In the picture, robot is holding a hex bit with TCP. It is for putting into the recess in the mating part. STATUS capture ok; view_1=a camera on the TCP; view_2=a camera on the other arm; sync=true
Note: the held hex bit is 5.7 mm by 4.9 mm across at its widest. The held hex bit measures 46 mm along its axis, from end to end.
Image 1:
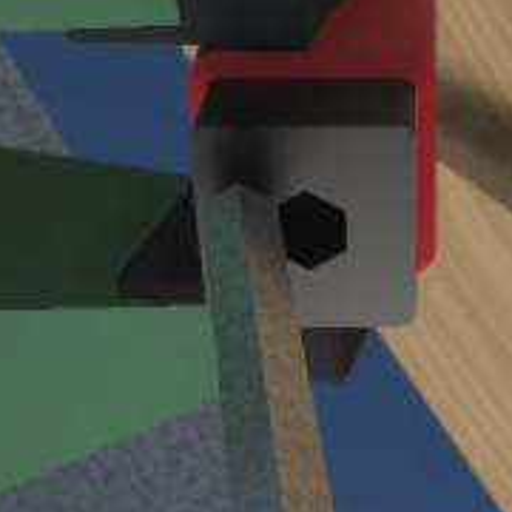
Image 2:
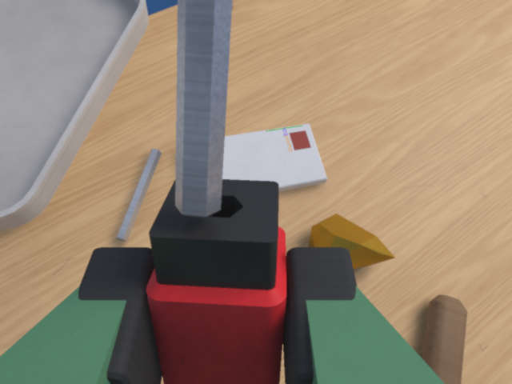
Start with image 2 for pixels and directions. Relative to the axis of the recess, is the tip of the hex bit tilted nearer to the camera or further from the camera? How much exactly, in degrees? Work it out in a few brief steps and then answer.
If it were straight, the hex bit would be seen about 57° from end-on
It's seen about 67° from end-on
Its back end leans 67 - 57 = 10° further from the camera, so its tip points nearer to the camera
So: Nearer, 10°

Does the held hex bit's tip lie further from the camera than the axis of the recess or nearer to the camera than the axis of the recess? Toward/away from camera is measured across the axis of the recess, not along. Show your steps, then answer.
Image 2: tip at [197, 210], recess at [220, 205]
Image 1: tip at [239, 217], recess at [306, 231]
Let g be the gap along the axis, d the offset away from image 2's camera, and s the offset to the right in image 2
s ≈ -3.0 mm
In image 2 it looks -0.4 mm out along the axis: 0.84 g + 0.54 d + 0.02 s = -0.4
In image 1 it looks -4.6 mm across the axis (right is positive): 0.93 d + 0.37 s = -4.6
Solving: g = 2.0 mm, d = -3.8 mm
So: Nearer

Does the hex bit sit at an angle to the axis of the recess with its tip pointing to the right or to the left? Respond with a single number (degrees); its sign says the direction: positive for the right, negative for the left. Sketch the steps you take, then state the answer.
Tip at [197, 210]
20 mm back along its center line: [203, 37]
If it were straight, that would be at [184, 39]
The difference has a component of 18.8 px to the right
At about 9.88 px/mm, that's 18.8 / 9.88 = 1.9 mm
Its back end leans asin(1.9 / 20) = 5° that way, so its tip points to the left
So: -5
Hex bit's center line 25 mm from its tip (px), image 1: [275, 470]
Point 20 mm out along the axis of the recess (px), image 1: [279, 405]
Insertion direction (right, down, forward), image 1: [0.00, -0.55, 0.84]
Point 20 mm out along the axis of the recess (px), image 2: [214, 53]
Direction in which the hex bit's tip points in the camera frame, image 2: [-0.08, 0.94, 0.34]
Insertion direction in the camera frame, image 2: [-0.01, 0.86, 0.51]
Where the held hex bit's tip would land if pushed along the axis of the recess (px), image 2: [198, 223]
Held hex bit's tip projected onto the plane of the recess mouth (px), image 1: [243, 203]

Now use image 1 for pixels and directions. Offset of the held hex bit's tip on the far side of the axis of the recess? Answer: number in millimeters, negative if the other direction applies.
-1.1

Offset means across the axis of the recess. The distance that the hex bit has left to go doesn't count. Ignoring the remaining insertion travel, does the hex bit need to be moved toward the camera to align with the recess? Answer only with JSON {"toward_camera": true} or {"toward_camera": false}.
{"toward_camera": false}
